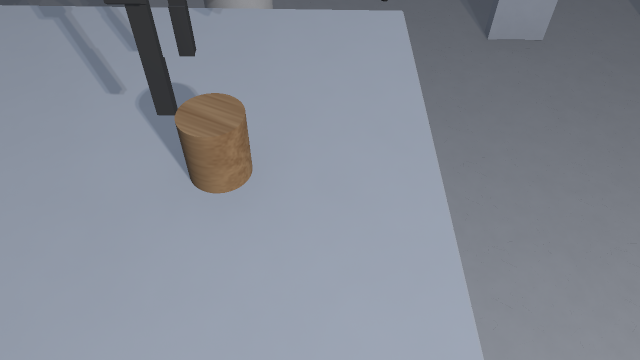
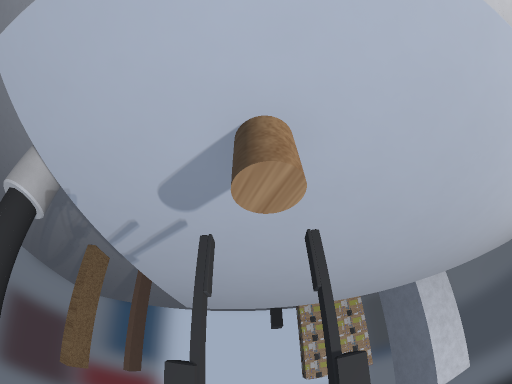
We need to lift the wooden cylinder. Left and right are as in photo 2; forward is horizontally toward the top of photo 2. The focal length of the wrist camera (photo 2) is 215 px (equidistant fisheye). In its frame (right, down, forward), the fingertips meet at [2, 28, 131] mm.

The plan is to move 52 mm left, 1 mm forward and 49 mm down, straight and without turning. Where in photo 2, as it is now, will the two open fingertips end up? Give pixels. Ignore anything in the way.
[157, 184] and [226, 179]

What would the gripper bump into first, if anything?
The wooden cylinder

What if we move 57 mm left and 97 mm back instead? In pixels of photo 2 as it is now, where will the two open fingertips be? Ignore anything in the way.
[176, 283] and [230, 284]

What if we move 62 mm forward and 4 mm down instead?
[193, 155] and [328, 148]

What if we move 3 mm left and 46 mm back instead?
[219, 266] and [291, 263]

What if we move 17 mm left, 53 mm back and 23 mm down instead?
[206, 246] and [271, 244]

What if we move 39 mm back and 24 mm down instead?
[223, 237] and [292, 233]

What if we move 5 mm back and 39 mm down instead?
[219, 197] and [295, 193]

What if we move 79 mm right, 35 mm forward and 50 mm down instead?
[328, 144] and [394, 145]

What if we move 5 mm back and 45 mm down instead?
[219, 191] and [294, 187]
